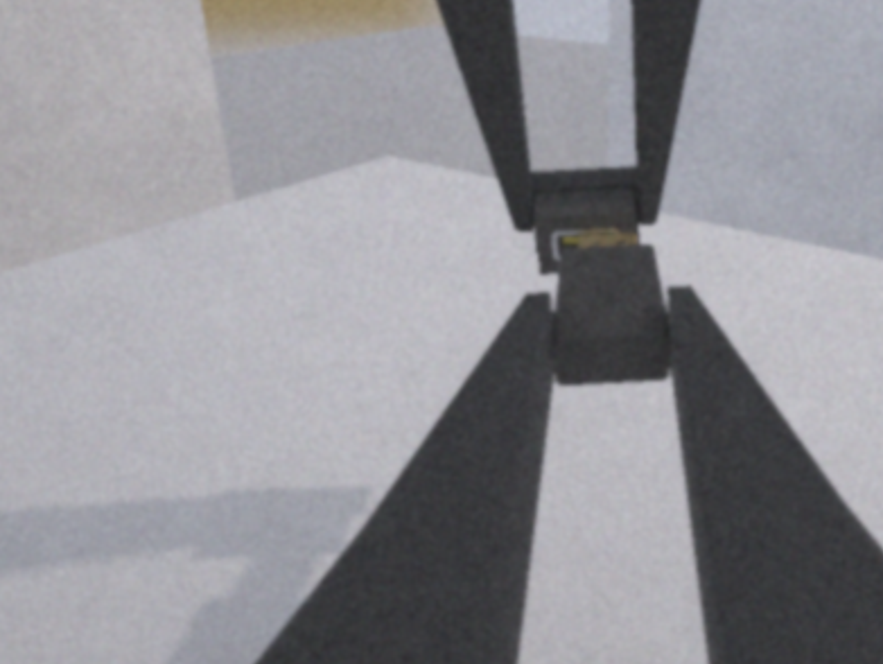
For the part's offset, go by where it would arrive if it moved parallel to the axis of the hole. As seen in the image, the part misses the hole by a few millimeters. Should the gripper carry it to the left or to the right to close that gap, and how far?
To the left, 4.5 mm
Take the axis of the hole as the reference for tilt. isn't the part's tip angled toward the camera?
no
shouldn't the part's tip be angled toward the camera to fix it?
yes
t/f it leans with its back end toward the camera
true
